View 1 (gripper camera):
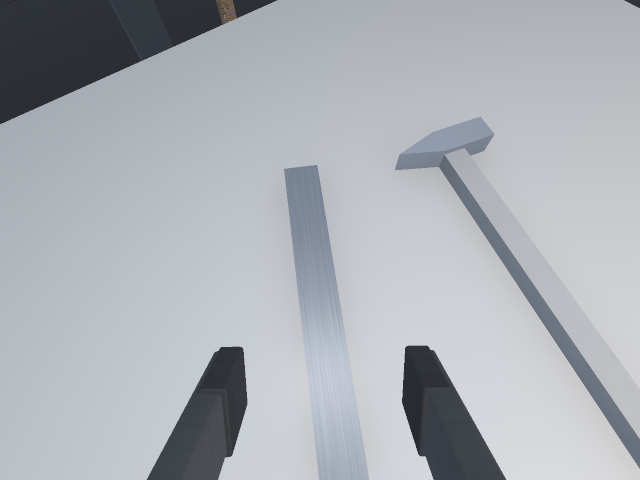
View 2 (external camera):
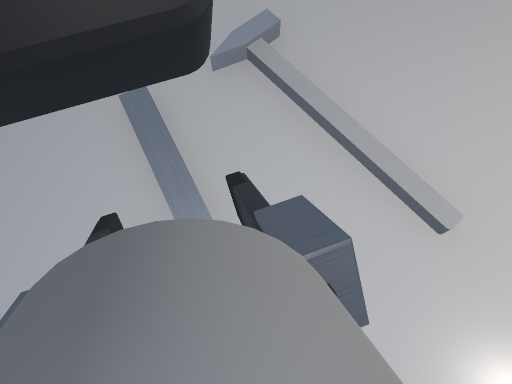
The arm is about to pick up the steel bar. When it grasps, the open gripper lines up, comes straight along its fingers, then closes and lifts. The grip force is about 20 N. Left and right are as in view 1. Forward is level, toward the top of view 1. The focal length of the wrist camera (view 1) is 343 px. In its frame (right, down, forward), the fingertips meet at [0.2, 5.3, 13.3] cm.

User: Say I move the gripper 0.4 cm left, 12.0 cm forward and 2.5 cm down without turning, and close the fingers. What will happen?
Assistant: The fingers miss it, and close on air.
